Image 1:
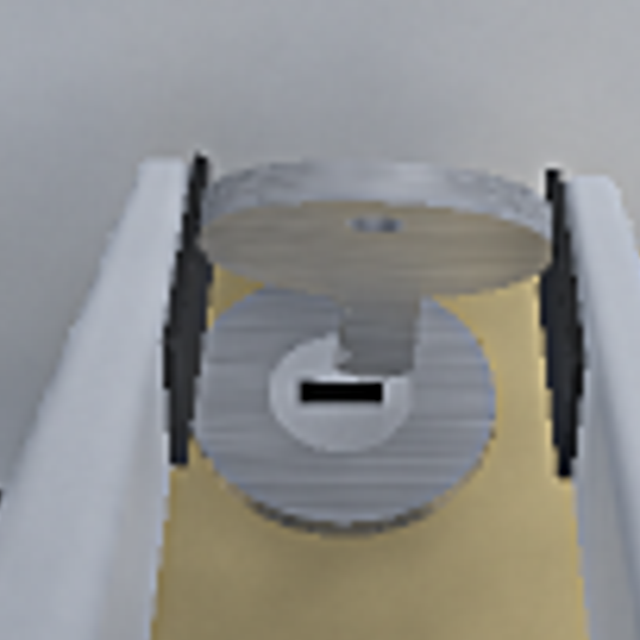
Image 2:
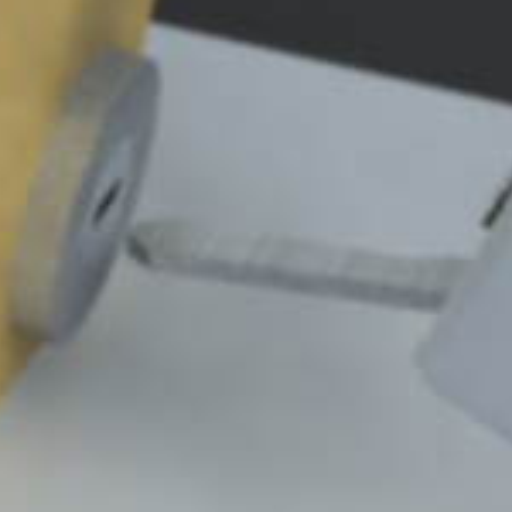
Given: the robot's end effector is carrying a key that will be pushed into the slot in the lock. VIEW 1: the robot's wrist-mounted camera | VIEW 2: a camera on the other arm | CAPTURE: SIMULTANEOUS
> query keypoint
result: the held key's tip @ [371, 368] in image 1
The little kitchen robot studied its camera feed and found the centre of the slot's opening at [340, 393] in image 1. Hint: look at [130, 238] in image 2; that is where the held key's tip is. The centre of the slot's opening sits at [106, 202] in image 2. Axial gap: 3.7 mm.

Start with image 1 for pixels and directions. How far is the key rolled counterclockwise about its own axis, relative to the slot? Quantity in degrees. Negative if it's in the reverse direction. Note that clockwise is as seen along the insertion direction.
-2
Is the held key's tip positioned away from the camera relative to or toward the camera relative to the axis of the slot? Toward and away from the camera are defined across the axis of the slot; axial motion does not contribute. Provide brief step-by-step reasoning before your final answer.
Image 1: leading end at [371, 368], slot at [340, 393]
Image 2: leading end at [130, 238], slot at [106, 202]
Let g be the gap along the axis, d the offset away from image 1's camera, and s the offset to the right in image 1
s ≈ 2.9 mm
In image 1 it looks 2.7 mm out along the axis: 0.4 g + 0.92 d - 0.02 s = 2.7
In image 2 it looks 3.3 mm out along the axis: 0.98 g + 0.1 d - 0.17 s = 3.3
Solving: g = 3.7 mm, d = 1.4 mm
Final answer: away
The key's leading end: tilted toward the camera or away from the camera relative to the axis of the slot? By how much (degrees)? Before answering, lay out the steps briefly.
Leading end at [371, 368]
50 mm back along its center line: [376, 216]
If it were straight, that would be at [377, 110]
The difference has a component of 99.6 px toward the camera
At about 10.75 px/mm, that's 99.6 / 10.75 = 9.3 mm
Its rear end leans asin(9.3 / 50) = 11° that way, so its leading end points away from the camera
Final answer: away, 11°
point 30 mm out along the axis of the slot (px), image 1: [339, 262]
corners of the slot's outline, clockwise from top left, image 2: [121, 172], [117, 196], [90, 232], [95, 208]
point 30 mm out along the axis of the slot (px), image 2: [410, 297]
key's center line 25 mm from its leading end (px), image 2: [392, 276]
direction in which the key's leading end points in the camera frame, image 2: [-0.88, -0.14, 0.44]
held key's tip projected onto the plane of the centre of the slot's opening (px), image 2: [94, 227]
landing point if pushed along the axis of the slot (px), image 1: [371, 382]
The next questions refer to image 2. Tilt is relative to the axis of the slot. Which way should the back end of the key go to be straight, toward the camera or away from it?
Away from the camera, by 5°.
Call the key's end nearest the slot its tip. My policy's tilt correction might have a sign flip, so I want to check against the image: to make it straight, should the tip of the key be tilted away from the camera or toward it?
The tip should be tilted toward the camera.
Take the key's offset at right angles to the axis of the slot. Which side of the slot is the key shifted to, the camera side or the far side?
The camera side, 1.8 mm.
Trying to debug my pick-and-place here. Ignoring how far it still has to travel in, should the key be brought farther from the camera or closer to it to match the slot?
Farther
